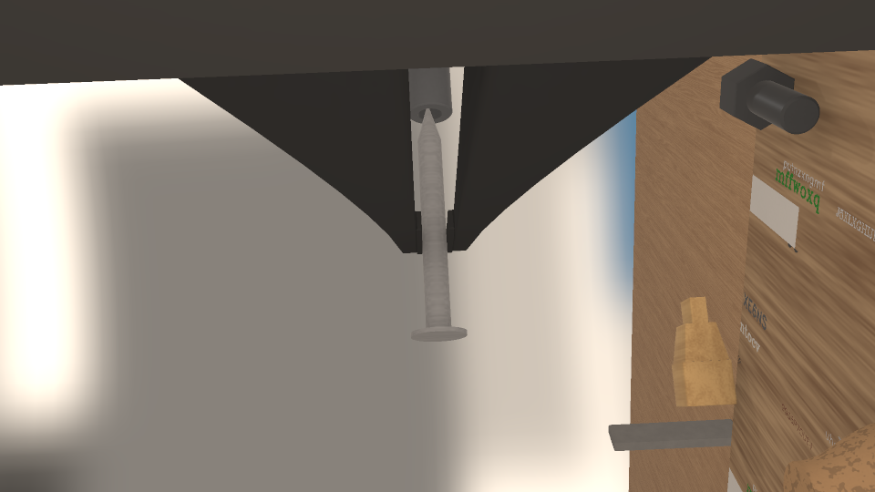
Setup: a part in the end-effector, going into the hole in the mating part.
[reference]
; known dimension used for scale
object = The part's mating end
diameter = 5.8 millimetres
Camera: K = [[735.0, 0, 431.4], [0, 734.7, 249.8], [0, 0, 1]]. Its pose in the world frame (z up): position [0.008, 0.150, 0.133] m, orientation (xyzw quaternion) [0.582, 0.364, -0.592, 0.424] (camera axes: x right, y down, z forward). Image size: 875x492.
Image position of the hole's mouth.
(430, 114)
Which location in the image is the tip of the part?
(427, 109)
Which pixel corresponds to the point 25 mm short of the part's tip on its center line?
(432, 202)
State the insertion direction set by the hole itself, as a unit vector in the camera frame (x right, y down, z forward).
[-0.05, -0.96, 0.29]
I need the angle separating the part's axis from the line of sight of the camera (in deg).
62
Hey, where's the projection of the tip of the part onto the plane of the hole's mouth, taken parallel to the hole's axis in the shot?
(427, 100)
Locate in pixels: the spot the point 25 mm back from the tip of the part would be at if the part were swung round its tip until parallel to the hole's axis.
(432, 202)
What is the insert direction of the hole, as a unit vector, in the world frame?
[-1.00, 0.09, 0.01]
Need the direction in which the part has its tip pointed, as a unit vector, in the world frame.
[-1.00, 0.09, 0.00]
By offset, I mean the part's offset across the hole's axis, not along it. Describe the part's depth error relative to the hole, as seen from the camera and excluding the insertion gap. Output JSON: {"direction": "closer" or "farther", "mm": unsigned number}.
{"direction": "closer", "mm": 7.3}
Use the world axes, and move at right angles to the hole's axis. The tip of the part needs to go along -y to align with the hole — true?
yes
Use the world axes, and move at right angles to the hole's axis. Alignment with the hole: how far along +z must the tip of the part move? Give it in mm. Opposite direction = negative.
-0.1
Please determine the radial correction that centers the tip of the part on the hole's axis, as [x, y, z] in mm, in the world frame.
[-0.7, -7.2, -0.1]
